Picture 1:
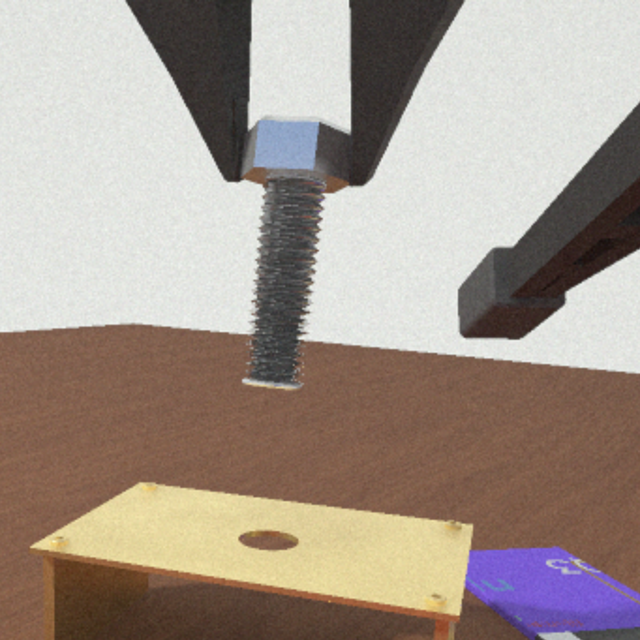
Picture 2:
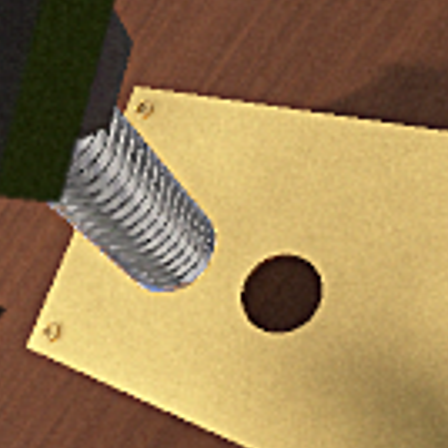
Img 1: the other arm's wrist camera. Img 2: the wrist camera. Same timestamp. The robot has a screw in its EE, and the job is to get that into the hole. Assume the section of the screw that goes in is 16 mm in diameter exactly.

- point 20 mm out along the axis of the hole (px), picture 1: (272,468)
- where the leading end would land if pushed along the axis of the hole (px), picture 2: (271,312)
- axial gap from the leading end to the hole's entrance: 42.2 mm
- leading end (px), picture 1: (271,386)
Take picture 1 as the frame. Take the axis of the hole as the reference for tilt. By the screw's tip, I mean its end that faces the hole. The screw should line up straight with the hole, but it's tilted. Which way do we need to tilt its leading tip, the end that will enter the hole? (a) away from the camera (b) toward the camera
a
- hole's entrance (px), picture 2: (280,293)
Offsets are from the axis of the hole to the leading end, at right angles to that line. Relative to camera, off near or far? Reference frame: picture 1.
Near
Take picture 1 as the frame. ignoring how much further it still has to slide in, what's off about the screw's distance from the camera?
it's too close
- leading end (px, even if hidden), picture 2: (170,250)
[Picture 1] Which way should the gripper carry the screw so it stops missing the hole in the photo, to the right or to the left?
It should carry it to the right.
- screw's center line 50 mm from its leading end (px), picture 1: (295,184)
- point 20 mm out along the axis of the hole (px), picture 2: (238,264)
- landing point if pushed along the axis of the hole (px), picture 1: (263,544)
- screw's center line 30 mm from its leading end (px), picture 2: (84,160)
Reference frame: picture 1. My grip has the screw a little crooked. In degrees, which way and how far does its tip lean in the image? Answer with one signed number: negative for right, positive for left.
4°
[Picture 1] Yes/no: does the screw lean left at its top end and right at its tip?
no
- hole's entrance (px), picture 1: (268,540)
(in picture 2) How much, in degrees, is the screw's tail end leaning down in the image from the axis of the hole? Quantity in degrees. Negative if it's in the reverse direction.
-6
